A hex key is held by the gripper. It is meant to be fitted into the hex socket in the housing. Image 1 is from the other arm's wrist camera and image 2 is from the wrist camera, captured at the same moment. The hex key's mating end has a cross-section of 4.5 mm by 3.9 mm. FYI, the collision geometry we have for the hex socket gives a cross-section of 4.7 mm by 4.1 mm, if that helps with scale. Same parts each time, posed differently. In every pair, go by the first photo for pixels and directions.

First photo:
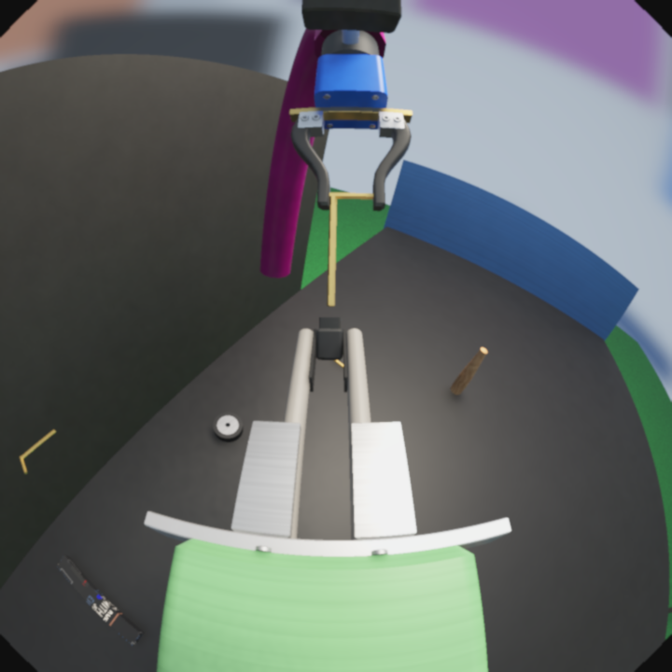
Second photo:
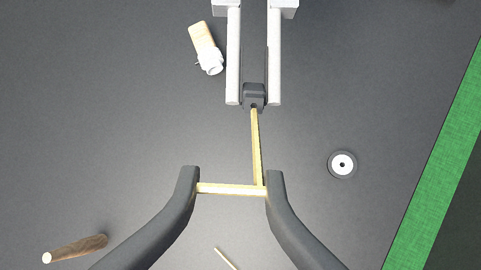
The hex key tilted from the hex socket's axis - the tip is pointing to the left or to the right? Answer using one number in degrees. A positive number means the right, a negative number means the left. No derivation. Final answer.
0.0

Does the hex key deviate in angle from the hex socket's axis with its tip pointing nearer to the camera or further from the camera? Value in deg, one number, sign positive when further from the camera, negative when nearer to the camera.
0.0
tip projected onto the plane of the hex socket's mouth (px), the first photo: [330, 318]
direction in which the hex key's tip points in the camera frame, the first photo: [-0.02, 1.00, -0.01]
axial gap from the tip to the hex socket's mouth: 6.9 mm

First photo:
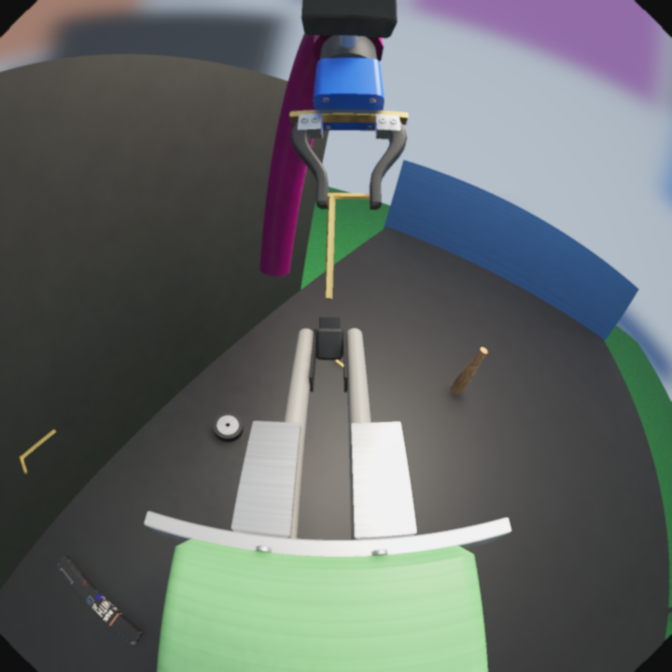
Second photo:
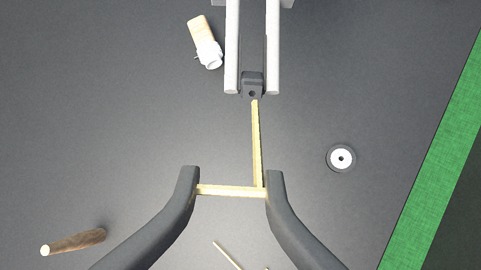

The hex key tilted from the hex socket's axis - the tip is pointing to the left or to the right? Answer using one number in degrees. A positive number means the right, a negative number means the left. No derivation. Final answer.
-0.3

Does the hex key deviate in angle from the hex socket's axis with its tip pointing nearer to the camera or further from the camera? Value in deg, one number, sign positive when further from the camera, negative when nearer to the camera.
-5.4
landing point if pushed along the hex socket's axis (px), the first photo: [327, 318]
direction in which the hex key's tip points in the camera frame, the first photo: [-0.02, 0.99, -0.10]
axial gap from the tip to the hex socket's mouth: 11.2 mm
